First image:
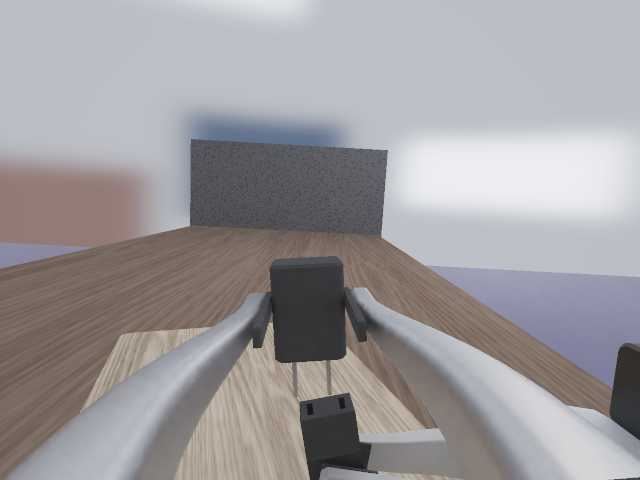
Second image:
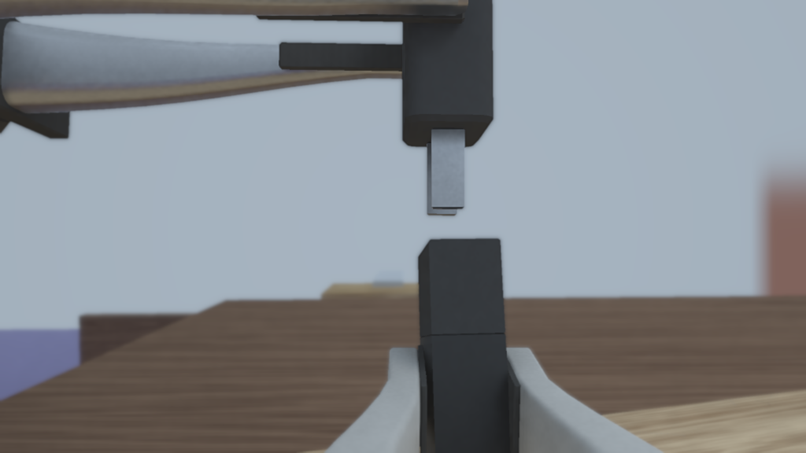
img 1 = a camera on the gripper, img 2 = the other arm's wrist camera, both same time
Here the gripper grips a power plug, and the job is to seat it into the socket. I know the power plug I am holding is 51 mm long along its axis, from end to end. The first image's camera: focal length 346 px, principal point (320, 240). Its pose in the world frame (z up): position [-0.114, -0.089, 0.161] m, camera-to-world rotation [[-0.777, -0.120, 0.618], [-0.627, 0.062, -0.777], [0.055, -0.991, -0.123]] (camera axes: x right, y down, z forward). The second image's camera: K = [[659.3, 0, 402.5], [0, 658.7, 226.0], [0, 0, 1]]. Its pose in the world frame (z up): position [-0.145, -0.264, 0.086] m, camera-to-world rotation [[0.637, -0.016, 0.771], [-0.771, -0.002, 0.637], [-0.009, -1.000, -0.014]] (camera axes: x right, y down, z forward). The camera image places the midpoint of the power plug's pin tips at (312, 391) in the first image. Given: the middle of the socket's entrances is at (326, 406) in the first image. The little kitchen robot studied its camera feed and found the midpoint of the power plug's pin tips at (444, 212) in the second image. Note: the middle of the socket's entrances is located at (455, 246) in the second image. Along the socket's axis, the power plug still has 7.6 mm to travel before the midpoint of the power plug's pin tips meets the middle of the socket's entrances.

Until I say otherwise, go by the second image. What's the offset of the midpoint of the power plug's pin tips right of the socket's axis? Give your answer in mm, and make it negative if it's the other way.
-1.9

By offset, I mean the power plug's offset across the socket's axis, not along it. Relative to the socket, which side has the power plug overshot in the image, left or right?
Left

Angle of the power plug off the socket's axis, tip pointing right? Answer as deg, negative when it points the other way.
-2

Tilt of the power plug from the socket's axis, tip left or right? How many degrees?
Left, 2 degrees

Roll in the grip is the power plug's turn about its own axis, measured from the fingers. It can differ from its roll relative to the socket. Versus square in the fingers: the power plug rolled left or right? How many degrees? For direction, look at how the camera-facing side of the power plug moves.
0 degrees

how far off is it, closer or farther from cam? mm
farther, 4.0 mm

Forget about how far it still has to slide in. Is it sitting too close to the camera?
No

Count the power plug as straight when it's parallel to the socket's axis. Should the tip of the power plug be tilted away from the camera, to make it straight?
No

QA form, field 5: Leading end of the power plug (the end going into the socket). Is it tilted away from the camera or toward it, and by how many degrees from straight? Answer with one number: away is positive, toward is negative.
6°
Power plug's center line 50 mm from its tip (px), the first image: (306, 262)
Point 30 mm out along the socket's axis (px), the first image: (314, 333)
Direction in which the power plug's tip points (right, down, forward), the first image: [0.04, 0.99, 0.11]
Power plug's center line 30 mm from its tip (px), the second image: (444, 66)
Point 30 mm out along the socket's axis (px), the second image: (450, 99)
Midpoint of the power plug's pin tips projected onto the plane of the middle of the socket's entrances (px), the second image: (446, 250)
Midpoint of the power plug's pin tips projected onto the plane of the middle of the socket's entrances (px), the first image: (315, 410)

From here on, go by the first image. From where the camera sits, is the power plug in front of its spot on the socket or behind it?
in front

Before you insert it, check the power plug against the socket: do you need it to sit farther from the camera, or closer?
Farther
